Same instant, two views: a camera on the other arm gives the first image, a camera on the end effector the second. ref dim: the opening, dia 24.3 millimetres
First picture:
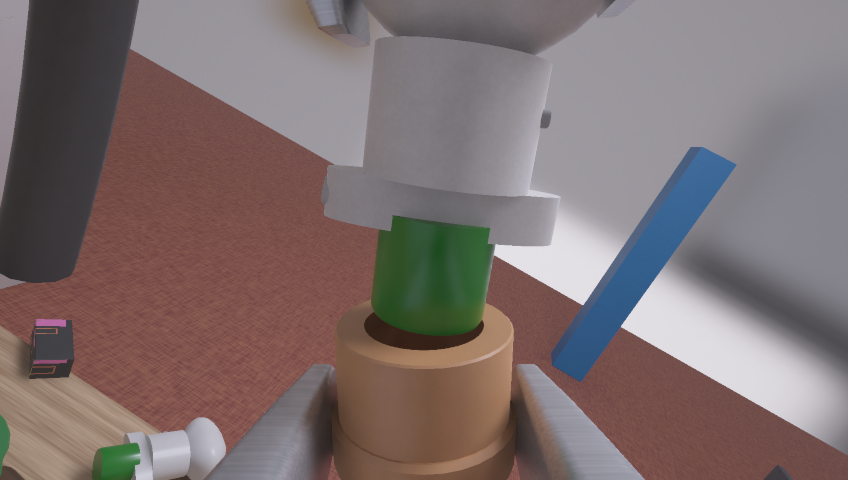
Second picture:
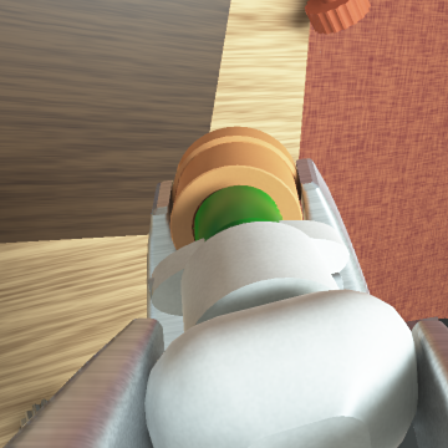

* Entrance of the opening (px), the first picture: (424, 322)
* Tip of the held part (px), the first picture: (426, 311)
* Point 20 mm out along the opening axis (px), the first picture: (424, 226)
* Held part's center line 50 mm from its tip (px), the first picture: (463, 55)
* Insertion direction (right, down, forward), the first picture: [0.00, 0.97, 0.24]
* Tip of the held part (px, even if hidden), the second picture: (237, 223)
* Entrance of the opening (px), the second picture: (237, 227)
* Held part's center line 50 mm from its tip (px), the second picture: (272, 342)
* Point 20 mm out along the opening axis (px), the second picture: (236, 267)
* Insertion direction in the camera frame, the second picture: [-0.08, -0.35, 0.93]
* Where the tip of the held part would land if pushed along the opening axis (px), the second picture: (237, 220)
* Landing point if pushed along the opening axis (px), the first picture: (426, 318)

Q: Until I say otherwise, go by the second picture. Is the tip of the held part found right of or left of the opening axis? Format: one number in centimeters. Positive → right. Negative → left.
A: 0.01

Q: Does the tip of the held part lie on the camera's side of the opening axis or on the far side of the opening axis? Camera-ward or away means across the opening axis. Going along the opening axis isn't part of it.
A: Camera's side

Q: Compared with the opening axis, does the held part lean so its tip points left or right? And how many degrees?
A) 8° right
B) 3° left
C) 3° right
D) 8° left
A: D

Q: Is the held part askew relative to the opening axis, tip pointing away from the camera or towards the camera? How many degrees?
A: Away, 1°

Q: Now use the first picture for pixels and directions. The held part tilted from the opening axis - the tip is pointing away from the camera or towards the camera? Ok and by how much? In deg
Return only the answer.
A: 0°

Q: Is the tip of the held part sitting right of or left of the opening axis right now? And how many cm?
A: Right, 0.05 cm

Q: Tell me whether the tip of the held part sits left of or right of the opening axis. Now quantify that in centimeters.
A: Right, 0.05 cm
